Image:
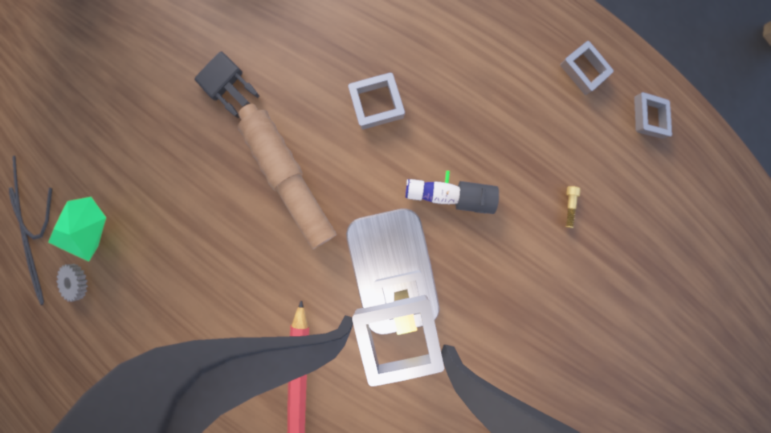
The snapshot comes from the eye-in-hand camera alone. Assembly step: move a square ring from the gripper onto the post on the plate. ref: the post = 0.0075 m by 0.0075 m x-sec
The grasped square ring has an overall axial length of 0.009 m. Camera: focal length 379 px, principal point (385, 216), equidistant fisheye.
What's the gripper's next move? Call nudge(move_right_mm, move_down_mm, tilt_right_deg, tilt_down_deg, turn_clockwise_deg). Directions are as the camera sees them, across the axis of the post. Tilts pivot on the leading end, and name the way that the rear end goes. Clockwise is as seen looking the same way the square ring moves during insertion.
nudge(2.7, 0.4, 0, 0, 0)
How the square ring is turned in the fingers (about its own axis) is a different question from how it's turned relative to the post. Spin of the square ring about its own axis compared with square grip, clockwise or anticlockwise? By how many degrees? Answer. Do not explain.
Anticlockwise, 30°
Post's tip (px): (405, 323)
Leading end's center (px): (398, 336)
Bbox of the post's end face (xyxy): [393, 311, 416, 334]
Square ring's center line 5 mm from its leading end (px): (398, 340)
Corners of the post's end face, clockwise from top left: (393, 316), (412, 311), (416, 330), (397, 334)
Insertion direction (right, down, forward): [0.02, 0.02, 1.00]
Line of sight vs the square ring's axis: 17°
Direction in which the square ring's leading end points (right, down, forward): [0.02, 0.03, 1.00]
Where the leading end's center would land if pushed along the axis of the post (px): (397, 322)
